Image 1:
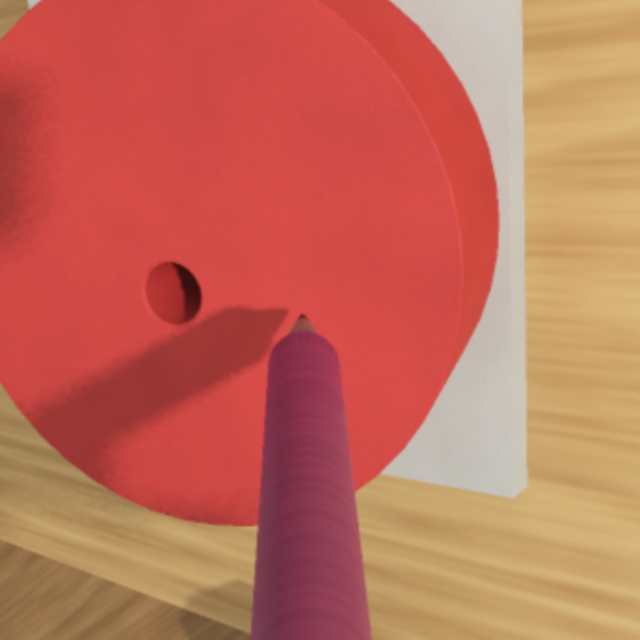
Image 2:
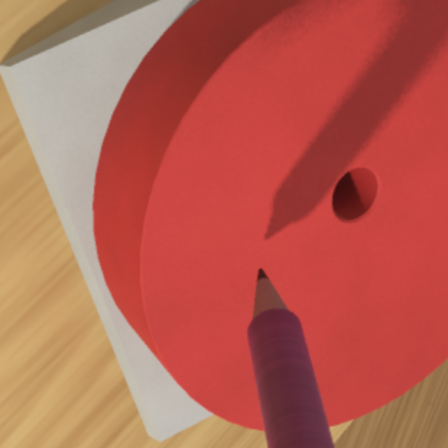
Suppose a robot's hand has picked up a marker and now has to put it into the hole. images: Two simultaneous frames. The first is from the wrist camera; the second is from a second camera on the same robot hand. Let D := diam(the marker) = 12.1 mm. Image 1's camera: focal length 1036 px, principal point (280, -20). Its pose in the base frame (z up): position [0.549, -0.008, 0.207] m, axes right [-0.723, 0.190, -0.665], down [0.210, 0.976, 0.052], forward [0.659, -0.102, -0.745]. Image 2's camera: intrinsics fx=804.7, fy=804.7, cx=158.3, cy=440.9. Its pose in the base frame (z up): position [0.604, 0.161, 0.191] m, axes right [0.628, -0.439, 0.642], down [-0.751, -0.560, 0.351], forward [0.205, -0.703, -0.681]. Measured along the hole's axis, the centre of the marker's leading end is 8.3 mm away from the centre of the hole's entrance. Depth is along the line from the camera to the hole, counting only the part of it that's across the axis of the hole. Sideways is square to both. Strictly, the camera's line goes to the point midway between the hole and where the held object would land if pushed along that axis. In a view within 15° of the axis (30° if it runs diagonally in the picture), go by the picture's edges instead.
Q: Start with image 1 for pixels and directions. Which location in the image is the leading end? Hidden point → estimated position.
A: (302, 316)
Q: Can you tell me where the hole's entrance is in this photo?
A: (171, 294)
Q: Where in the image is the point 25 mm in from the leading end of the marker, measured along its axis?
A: (303, 366)
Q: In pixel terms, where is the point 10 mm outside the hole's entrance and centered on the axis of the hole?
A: (148, 310)
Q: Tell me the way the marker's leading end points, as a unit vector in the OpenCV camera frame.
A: [0.01, -0.01, 1.00]
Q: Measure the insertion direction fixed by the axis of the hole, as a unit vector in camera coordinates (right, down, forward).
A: [0.38, -0.05, 0.92]
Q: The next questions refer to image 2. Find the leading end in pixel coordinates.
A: (260, 270)
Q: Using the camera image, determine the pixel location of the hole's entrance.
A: (356, 194)
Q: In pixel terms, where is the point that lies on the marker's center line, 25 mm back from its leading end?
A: (274, 331)
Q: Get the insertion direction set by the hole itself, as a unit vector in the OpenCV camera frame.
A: [-0.37, -0.53, 0.76]
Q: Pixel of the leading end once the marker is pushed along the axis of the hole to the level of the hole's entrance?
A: (245, 258)
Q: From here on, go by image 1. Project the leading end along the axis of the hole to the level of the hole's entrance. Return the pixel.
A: (317, 302)
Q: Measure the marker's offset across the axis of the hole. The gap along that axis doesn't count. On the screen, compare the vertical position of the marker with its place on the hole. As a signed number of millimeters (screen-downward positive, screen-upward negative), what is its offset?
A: +19.7 mm
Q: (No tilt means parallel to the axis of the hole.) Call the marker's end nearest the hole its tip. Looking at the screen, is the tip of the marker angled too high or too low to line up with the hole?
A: Too high
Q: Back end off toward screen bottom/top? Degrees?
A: Toward screen bottom, 12°
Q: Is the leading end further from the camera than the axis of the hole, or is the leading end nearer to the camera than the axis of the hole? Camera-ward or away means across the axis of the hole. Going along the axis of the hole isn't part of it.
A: Nearer
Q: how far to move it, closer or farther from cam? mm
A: farther, 26.5 mm
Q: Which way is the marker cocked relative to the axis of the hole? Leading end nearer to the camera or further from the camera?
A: Further
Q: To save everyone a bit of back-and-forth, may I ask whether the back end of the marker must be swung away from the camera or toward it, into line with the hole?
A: Away
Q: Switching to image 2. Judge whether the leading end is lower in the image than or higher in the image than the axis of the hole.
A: Lower
